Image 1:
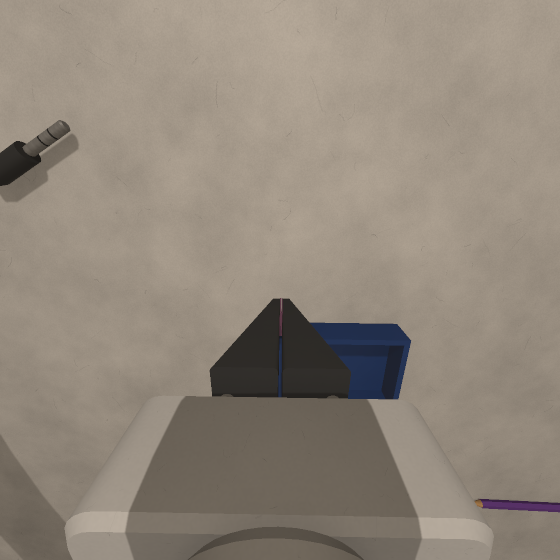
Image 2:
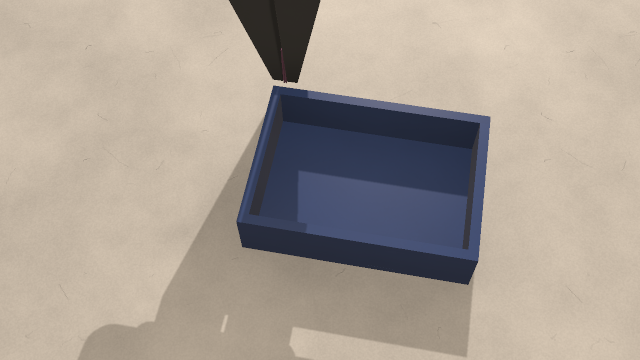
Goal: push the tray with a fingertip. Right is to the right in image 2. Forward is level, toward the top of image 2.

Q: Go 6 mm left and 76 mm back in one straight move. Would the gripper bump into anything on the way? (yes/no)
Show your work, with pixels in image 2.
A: Path of the gripper's tip: (288, 68) to (270, 219)
Height above the table: 13 mm to 13 mm
After 9 mm, a finger hits the tray at (291, 88).
Answer: yes
